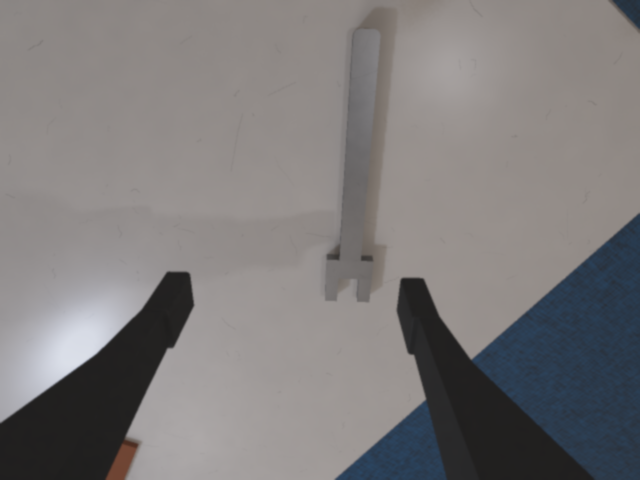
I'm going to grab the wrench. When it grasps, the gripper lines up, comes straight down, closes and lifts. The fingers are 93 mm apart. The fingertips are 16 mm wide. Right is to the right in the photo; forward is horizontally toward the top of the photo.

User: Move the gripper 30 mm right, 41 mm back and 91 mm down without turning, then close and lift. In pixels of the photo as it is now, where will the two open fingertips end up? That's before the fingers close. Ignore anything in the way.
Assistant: [281, 269] and [415, 272]

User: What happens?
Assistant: It's held firmly, and lifts cleanly.

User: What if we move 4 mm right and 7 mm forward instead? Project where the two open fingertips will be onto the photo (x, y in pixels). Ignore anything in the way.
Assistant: [198, 276] and [407, 282]

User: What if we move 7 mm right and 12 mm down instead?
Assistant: [214, 276] and [408, 281]

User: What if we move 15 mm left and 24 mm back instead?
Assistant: [169, 332] and [363, 337]

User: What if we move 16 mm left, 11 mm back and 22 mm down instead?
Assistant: [176, 284] and [357, 289]

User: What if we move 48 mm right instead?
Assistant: [297, 290] and [503, 295]

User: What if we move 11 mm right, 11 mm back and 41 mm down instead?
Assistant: [236, 265] and [405, 270]

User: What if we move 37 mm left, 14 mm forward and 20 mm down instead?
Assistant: [124, 242] and [317, 247]
